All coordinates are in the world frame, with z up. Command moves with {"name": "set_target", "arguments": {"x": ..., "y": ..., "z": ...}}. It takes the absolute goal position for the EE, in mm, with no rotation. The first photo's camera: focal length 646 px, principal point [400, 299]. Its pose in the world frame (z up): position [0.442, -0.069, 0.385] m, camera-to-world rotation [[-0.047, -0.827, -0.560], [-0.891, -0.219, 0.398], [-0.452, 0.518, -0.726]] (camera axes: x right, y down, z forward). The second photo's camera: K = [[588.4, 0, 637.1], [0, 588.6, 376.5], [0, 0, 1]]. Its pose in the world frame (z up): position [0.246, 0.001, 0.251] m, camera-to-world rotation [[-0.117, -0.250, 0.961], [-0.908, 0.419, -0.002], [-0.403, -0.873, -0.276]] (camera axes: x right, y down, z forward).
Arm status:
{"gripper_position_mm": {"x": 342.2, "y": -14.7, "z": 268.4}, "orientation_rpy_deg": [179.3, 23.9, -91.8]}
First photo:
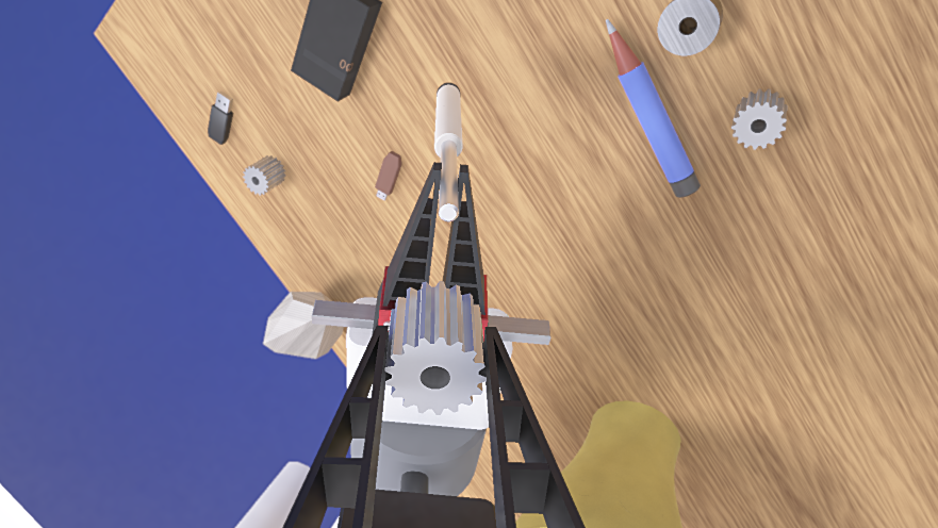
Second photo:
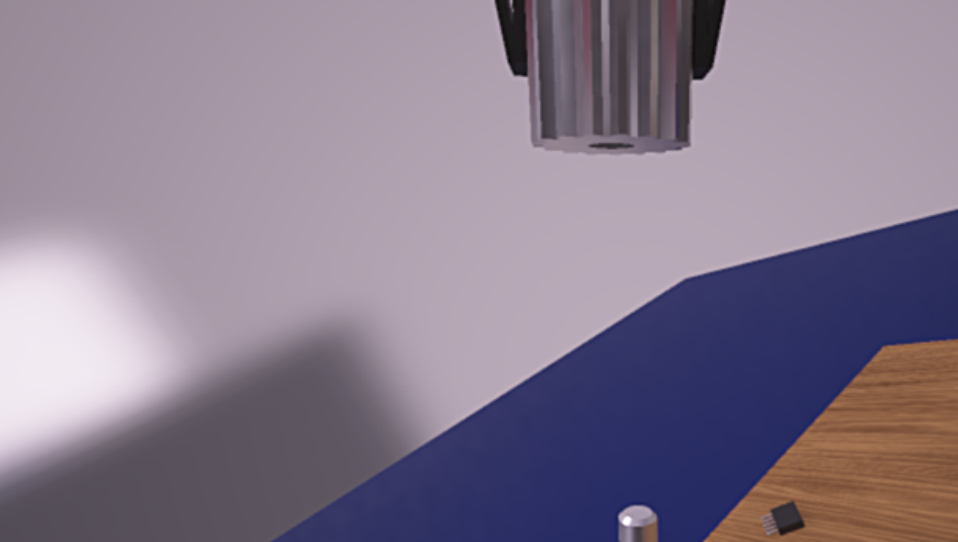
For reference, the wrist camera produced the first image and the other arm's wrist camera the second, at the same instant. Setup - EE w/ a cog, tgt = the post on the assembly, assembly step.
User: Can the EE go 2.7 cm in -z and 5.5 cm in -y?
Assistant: {"name": "set_target", "arguments": {"x": 342.2, "y": -69.7, "z": 241.4}}
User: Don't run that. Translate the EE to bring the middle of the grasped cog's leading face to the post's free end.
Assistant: {"name": "set_target", "arguments": {"x": 342.2, "y": 6.5, "z": 210.7}}
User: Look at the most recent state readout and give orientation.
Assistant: [179.3, 23.9, -91.8]
